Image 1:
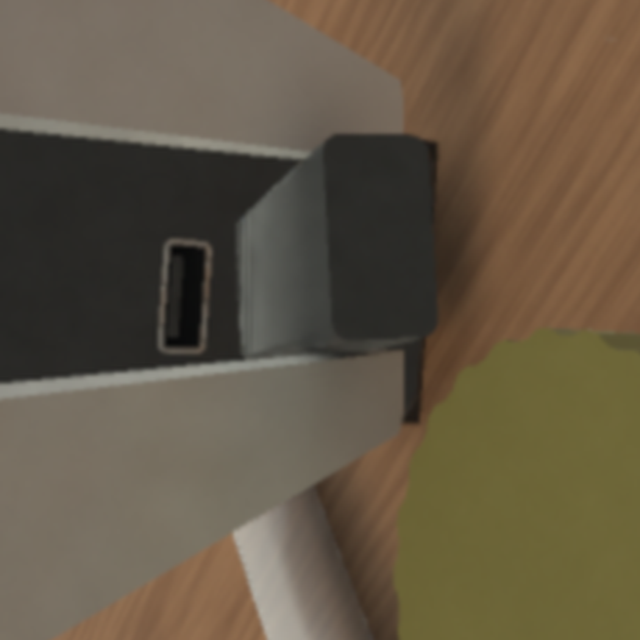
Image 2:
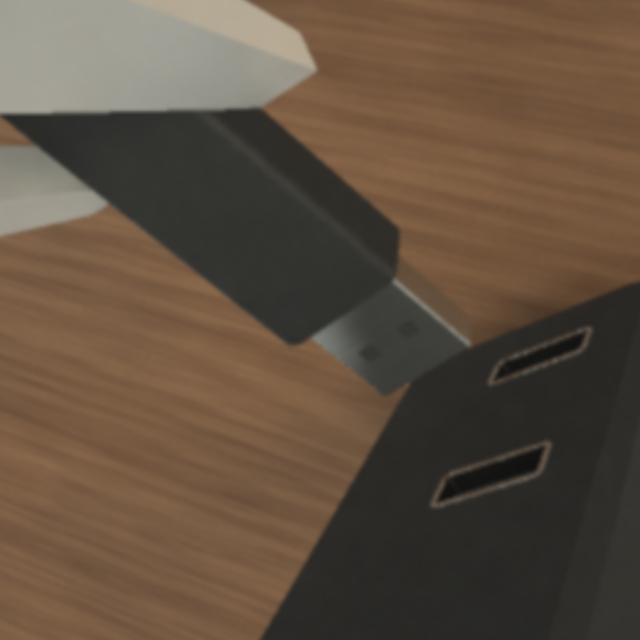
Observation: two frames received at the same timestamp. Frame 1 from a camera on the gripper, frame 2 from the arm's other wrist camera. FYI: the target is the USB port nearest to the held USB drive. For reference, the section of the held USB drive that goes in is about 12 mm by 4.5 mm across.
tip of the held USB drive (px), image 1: (258, 300)
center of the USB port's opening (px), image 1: (184, 296)
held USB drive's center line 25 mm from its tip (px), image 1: (306, 275)
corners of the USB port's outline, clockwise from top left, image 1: (168, 242), (207, 246), (200, 350), (161, 348)
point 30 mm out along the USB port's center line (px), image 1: (315, 304)
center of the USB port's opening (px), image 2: (490, 475)
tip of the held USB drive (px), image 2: (428, 358)
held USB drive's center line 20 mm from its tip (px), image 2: (289, 243)
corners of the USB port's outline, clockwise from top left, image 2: (447, 476), (548, 443), (537, 473), (433, 505)
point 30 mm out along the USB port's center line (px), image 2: (330, 235)
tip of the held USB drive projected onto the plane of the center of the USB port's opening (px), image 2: (495, 459)
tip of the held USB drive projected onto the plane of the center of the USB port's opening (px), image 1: (205, 297)
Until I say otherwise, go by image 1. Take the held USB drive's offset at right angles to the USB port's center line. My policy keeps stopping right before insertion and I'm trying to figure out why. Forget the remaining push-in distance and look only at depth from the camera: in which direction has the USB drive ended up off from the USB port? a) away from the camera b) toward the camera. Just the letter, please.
a
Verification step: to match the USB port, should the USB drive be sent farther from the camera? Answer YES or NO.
NO
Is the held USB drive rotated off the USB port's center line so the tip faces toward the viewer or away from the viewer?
away
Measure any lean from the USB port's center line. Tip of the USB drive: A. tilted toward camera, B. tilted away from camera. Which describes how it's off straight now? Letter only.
B
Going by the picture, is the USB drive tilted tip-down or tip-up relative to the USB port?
tip-down
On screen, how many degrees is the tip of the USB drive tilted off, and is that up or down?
6°, down
